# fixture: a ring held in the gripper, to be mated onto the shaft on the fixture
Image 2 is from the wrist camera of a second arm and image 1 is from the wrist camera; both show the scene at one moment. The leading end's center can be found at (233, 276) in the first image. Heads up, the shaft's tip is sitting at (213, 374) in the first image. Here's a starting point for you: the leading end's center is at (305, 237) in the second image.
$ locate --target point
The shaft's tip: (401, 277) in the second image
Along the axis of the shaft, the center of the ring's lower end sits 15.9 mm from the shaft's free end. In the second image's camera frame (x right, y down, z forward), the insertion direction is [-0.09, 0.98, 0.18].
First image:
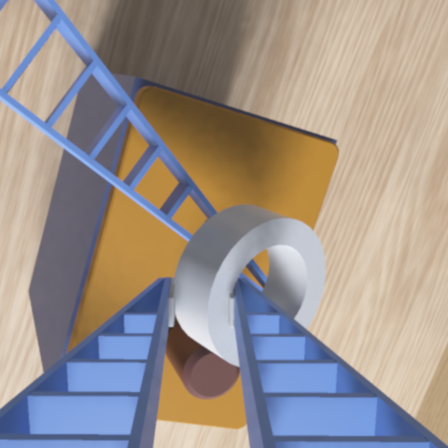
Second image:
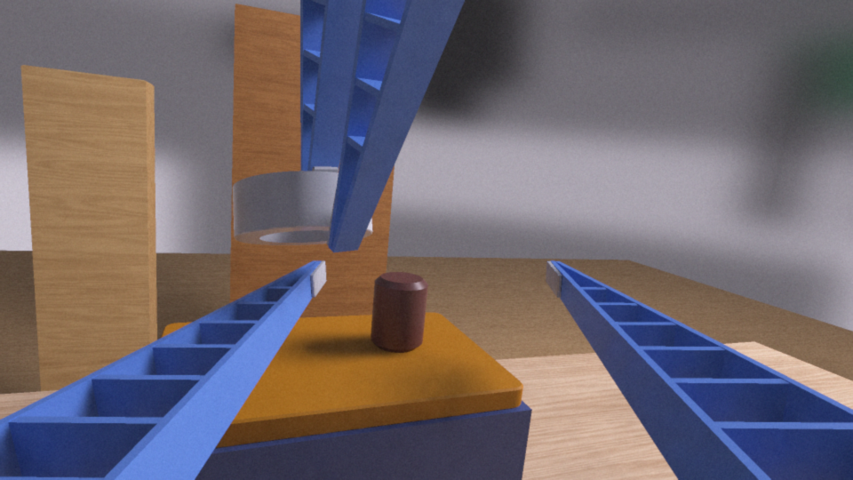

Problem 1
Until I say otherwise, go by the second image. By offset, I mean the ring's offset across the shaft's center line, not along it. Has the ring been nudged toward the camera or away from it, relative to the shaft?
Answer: Toward it
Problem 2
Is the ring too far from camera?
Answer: No
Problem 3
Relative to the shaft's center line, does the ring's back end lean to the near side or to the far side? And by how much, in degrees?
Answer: 18 deg to the far side
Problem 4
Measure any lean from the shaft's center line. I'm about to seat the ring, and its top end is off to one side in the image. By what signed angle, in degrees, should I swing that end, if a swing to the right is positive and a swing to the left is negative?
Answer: 7°
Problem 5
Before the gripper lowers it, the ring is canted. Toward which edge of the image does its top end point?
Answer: Left
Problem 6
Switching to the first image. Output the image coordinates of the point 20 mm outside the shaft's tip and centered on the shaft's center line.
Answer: (237, 407)
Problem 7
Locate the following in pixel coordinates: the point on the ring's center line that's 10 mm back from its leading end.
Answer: (257, 288)
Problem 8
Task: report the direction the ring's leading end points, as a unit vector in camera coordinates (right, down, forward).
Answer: [-0.58, -0.29, 0.76]
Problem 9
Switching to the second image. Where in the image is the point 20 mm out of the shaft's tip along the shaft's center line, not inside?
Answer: (406, 221)
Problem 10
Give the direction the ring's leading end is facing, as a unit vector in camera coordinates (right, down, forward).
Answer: [0.07, 0.99, -0.10]
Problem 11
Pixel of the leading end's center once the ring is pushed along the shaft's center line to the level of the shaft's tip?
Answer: (303, 288)
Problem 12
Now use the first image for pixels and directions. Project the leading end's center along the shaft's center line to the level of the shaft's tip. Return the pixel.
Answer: (213, 259)
